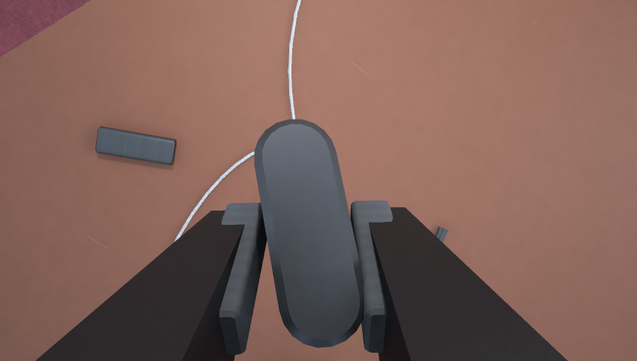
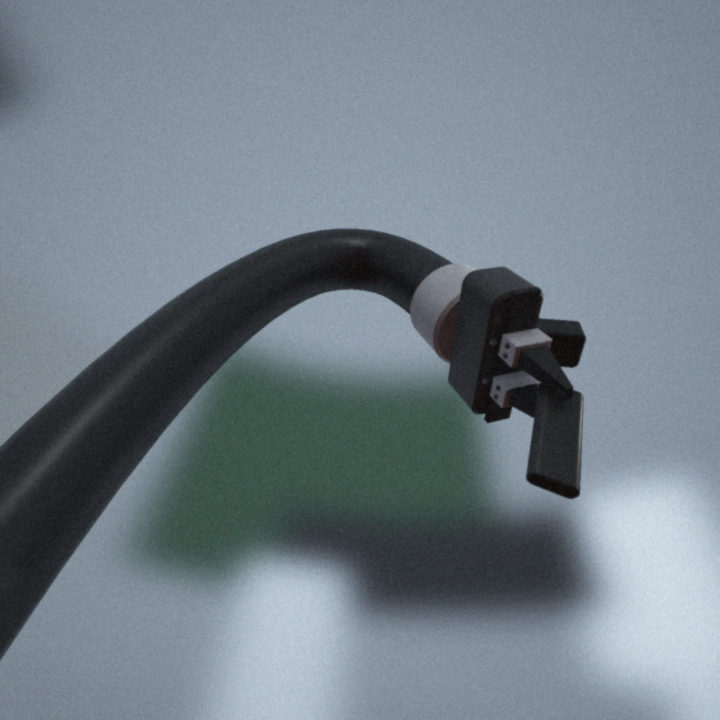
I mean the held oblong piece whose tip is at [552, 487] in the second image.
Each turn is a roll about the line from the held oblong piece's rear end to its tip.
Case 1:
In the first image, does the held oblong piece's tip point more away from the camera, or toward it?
Away
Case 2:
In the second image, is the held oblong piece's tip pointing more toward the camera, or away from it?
Toward
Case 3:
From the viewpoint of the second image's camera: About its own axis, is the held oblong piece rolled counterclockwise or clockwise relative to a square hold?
Clockwise
